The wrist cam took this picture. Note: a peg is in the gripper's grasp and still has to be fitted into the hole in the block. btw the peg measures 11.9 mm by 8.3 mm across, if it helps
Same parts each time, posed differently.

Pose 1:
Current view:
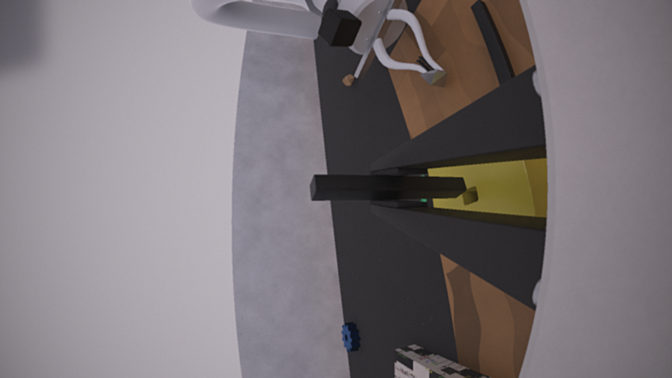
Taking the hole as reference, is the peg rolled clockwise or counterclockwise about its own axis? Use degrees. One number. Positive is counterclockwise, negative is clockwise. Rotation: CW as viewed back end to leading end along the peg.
9
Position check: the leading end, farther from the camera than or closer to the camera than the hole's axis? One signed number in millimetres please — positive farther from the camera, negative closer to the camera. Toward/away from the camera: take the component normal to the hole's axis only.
0.0
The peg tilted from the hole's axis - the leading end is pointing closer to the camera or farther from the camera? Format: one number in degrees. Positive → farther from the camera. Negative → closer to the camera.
-2
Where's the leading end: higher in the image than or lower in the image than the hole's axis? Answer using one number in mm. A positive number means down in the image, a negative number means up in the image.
-4.5
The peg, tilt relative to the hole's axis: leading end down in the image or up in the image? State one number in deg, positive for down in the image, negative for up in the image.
-1
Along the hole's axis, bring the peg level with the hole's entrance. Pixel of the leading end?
(469, 188)
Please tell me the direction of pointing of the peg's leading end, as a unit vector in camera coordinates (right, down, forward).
[0.96, 0.00, 0.27]

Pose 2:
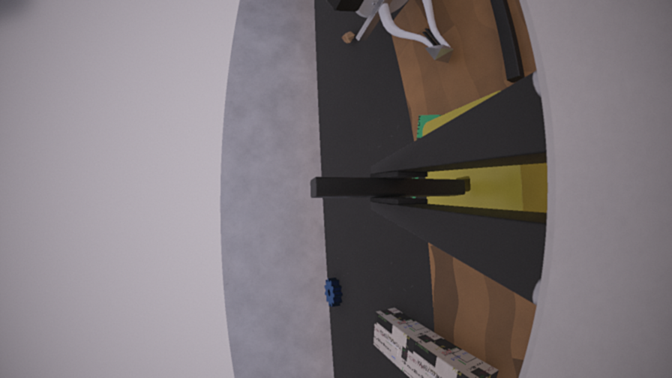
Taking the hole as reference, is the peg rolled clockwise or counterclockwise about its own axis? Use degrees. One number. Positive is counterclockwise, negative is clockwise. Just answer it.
1
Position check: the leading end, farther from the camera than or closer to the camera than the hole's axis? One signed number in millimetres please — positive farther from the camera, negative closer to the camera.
-5.0
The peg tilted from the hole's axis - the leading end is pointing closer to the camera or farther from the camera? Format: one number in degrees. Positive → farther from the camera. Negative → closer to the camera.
-4
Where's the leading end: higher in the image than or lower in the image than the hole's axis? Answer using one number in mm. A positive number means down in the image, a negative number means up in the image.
2.0
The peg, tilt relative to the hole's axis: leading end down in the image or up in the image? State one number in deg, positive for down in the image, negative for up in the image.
0
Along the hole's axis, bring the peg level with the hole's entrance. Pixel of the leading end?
(468, 188)
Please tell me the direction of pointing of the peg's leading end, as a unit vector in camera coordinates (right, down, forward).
[0.96, 0.00, 0.29]

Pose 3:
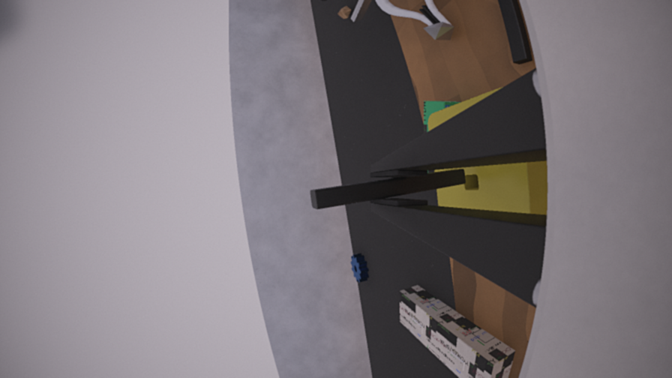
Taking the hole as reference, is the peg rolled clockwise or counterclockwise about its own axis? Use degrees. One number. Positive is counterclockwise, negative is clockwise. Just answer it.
0
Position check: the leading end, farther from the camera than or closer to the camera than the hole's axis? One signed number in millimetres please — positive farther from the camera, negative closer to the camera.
-1.2
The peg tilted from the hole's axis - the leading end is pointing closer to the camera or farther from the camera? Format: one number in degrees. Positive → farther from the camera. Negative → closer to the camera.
0
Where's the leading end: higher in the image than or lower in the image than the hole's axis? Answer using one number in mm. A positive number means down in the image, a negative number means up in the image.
-4.4
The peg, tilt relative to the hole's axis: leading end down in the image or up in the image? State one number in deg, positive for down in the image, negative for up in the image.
0
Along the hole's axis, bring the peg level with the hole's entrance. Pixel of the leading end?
(470, 174)
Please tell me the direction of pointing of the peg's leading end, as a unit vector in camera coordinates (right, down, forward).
[0.95, -0.14, 0.27]

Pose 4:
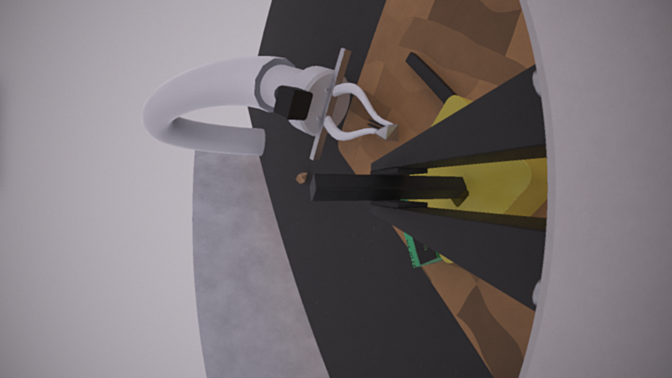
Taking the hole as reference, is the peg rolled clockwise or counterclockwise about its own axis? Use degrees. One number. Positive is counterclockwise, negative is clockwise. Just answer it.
-14
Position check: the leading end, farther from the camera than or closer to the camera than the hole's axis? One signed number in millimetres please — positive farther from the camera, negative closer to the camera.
-2.0
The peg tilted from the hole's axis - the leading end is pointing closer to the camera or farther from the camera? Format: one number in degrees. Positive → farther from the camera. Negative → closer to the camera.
-11
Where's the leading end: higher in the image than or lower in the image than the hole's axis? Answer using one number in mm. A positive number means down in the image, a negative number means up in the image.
-4.2
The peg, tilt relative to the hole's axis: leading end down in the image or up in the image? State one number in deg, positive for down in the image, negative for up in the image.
-1
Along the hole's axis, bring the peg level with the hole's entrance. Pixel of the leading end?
(462, 187)
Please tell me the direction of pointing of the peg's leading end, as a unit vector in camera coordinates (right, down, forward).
[0.96, 0.00, 0.27]

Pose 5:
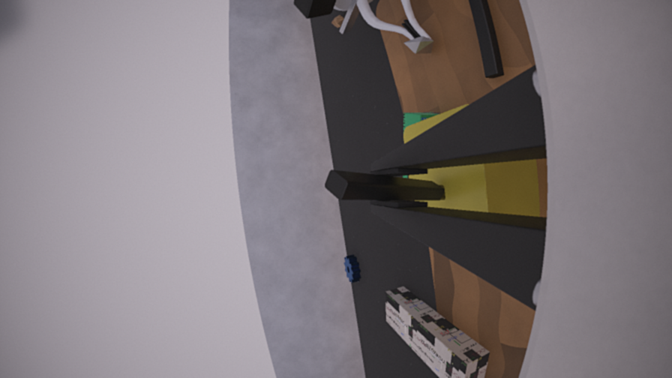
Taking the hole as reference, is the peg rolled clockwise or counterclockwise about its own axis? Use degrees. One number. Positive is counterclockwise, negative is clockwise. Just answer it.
-30
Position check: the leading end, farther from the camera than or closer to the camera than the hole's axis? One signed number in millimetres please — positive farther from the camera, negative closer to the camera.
-0.9
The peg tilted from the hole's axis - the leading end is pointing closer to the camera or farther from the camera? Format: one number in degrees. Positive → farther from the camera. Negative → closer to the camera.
27
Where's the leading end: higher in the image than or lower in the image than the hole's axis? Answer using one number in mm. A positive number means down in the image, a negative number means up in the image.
-1.4
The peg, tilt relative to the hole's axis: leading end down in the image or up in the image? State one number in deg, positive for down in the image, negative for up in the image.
6
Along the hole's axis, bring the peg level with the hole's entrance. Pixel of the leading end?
(439, 190)
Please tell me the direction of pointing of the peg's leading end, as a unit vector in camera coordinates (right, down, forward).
[0.75, 0.04, 0.66]

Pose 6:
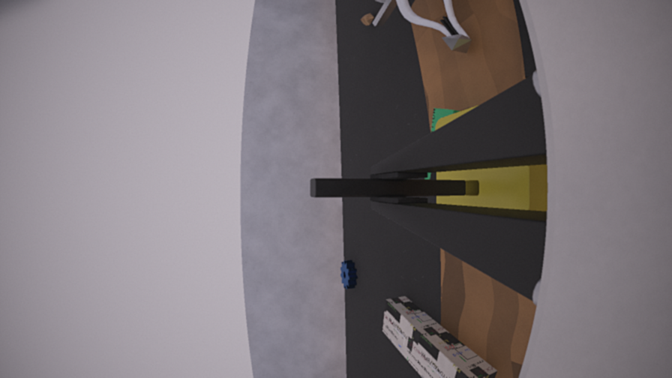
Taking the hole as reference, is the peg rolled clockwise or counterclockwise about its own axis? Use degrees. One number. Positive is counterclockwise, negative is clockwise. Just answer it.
0
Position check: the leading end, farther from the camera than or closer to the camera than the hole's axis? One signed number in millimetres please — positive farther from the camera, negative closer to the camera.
0.0
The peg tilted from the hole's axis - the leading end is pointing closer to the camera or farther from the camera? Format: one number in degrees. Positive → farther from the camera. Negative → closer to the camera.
0
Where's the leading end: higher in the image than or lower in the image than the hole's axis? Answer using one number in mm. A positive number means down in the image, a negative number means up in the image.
0.0
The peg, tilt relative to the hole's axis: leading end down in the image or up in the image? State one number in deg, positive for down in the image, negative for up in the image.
0
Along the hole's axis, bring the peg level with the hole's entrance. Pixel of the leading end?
(471, 187)
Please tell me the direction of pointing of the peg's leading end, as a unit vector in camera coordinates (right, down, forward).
[0.96, 0.00, 0.27]
